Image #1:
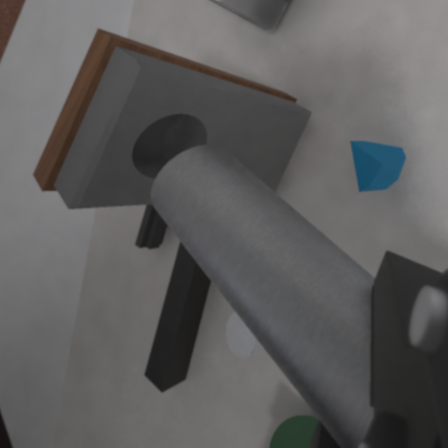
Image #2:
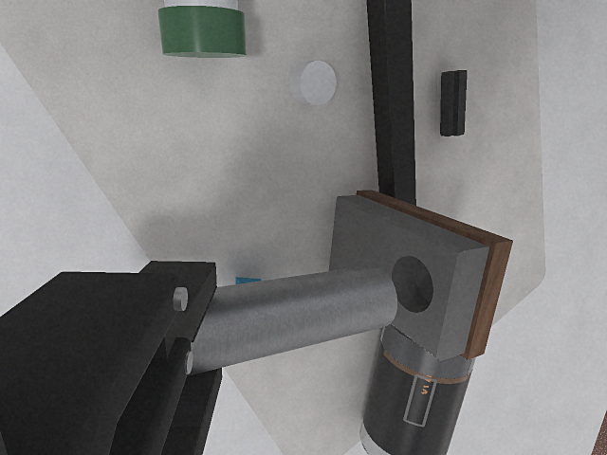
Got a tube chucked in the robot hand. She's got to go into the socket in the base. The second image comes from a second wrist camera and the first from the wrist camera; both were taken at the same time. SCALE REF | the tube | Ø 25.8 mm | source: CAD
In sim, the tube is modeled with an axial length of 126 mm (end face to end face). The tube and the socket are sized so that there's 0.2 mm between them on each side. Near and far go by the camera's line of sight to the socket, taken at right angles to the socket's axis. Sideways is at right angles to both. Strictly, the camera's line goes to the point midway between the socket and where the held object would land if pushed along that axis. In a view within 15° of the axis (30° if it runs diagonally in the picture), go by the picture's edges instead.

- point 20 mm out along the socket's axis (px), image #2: [376, 291]
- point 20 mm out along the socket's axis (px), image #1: [201, 172]
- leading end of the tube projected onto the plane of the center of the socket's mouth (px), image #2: [418, 286]
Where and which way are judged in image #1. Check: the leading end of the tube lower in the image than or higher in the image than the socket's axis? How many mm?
3.0 mm lower
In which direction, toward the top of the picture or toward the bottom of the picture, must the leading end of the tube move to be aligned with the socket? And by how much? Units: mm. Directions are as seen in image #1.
3.0 mm up
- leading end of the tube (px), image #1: [195, 180]
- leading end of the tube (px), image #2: [375, 296]
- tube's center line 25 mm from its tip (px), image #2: [325, 305]
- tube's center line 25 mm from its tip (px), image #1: [239, 226]
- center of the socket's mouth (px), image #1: [172, 146]
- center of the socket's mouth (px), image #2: [411, 284]
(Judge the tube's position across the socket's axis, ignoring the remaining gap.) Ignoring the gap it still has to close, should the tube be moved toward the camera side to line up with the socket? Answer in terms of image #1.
No
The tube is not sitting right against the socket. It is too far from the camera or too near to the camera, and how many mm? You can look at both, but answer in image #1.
Too near to the camera, by 3.4 mm.
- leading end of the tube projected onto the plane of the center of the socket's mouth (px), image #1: [159, 147]
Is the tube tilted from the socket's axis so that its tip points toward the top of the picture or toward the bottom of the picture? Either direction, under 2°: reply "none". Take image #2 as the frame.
none
